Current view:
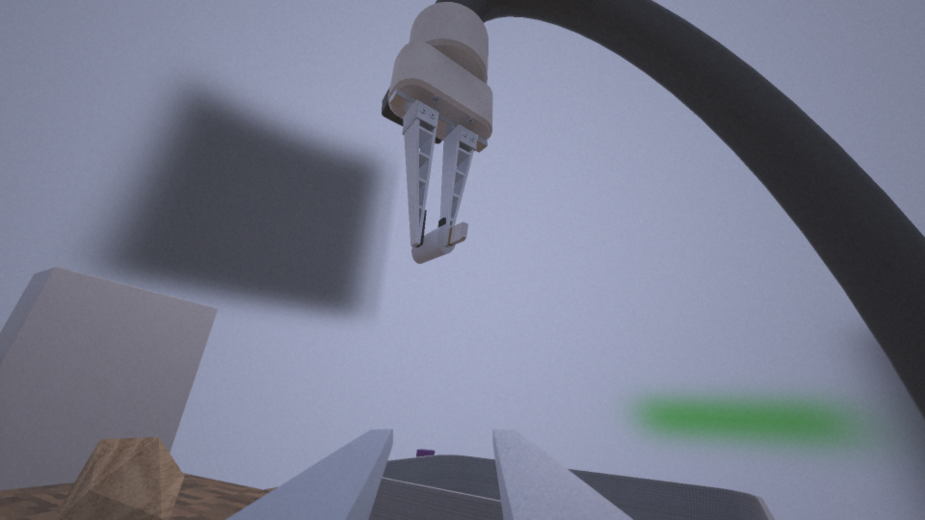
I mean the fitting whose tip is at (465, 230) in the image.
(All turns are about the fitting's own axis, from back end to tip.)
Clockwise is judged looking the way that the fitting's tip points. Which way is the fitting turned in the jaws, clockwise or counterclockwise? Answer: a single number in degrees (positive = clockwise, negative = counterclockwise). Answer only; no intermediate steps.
-1.7

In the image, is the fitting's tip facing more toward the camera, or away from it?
toward
